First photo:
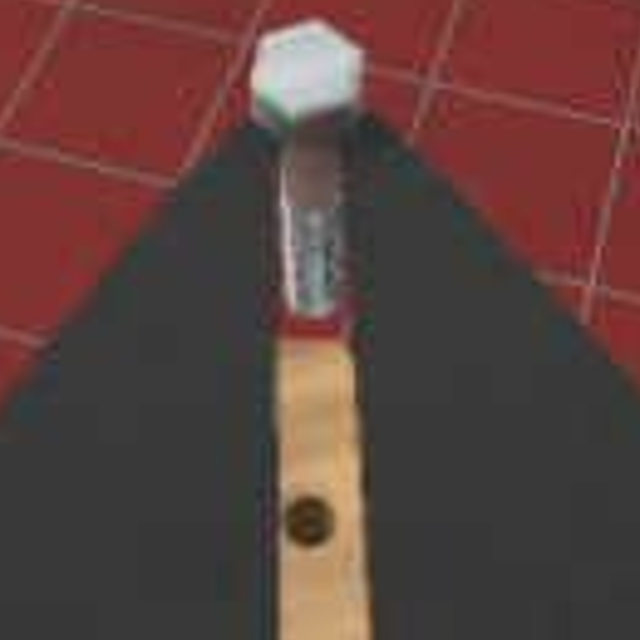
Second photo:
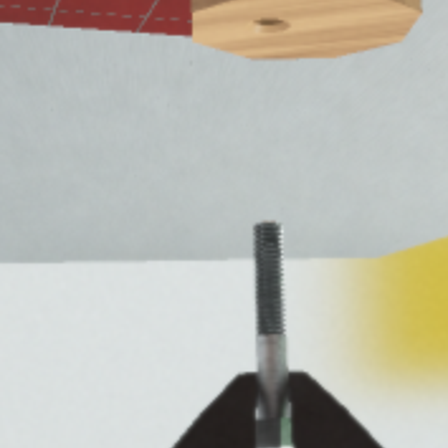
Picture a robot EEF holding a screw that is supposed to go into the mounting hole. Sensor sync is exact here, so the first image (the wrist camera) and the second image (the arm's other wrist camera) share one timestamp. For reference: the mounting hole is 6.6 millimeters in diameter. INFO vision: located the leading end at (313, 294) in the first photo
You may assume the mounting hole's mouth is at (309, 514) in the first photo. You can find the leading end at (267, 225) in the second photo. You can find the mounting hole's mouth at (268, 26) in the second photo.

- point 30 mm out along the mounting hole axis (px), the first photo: (305, 356)
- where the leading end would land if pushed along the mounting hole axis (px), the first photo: (318, 514)
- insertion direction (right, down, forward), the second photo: [-0.02, -0.98, 0.20]
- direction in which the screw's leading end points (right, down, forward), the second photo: [-0.03, -0.93, 0.36]
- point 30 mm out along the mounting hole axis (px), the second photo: (272, 171)
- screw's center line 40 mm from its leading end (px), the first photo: (307, 79)
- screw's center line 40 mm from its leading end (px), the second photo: (274, 439)
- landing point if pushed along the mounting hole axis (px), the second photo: (262, 26)
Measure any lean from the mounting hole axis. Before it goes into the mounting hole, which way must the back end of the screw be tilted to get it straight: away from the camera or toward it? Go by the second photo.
The back end must be tilted 10° away from the camera.
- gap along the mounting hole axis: 40.6 mm
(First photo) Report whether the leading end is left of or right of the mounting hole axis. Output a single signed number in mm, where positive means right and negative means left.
1.1
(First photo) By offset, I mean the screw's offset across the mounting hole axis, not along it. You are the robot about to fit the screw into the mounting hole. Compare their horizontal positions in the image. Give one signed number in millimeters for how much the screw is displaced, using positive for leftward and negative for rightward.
-1.1 mm
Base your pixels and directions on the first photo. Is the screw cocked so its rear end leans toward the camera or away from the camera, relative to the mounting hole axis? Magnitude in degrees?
toward, 10°
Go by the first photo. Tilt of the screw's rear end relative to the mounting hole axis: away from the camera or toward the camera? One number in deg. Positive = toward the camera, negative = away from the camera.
10
